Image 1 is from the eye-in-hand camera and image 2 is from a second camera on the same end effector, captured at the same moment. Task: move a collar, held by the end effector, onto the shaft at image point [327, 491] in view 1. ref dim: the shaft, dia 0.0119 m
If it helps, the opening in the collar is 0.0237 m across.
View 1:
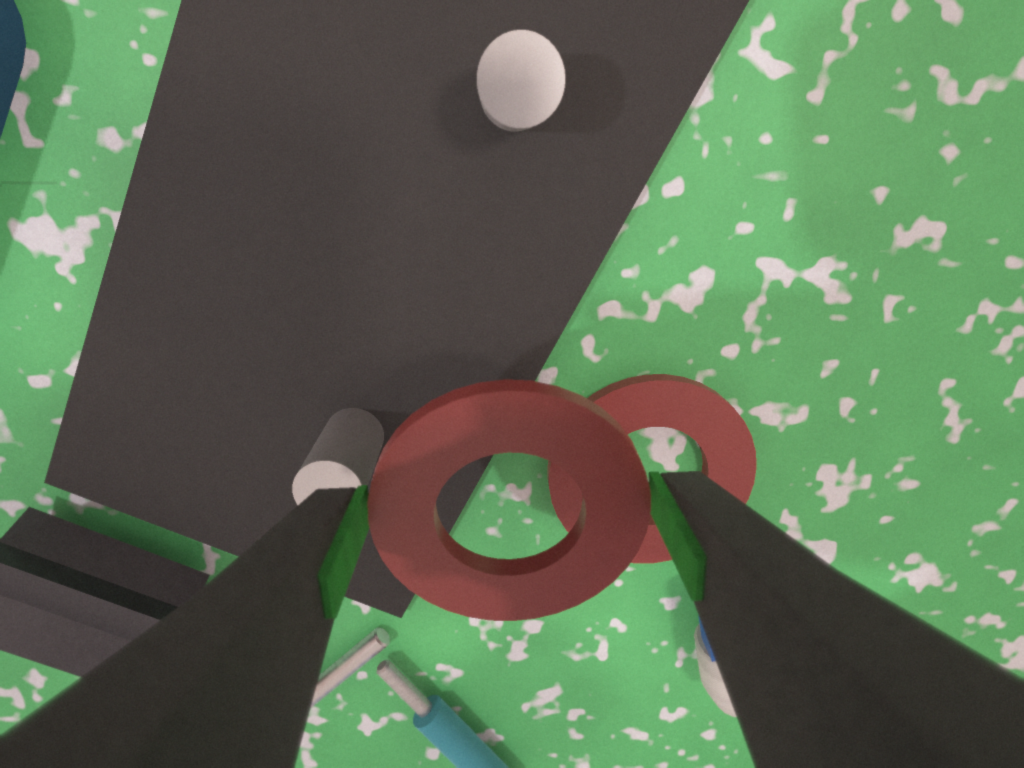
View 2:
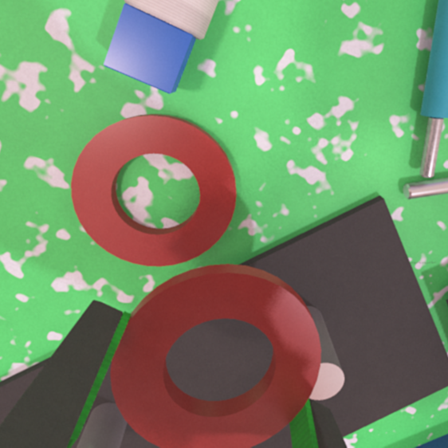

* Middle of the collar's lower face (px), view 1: [509, 501]
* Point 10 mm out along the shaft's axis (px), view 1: [312, 525]
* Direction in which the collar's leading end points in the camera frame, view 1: [-0.03, -0.44, 0.90]
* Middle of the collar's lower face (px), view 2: [220, 355]
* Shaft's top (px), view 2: [322, 381]
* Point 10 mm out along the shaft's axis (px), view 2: [332, 418]
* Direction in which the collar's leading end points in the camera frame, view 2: [-0.16, -0.18, 0.97]
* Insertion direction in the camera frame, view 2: [-0.12, -0.25, 0.96]
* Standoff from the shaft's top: 6.4 mm
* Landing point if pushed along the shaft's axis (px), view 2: [221, 334]
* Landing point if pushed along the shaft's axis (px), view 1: [508, 481]

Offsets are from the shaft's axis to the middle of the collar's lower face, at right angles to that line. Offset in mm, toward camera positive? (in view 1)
8.7 mm

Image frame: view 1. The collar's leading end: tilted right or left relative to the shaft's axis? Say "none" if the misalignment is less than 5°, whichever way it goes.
none

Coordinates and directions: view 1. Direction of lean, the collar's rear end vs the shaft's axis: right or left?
Right

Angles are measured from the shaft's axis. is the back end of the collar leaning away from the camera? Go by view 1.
yes

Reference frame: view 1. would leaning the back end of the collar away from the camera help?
no

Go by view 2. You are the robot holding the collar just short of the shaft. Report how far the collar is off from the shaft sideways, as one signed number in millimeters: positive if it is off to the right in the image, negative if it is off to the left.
-23.2 mm

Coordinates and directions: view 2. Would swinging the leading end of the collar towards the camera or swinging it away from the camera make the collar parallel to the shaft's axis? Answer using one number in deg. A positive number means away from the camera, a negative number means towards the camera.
-4
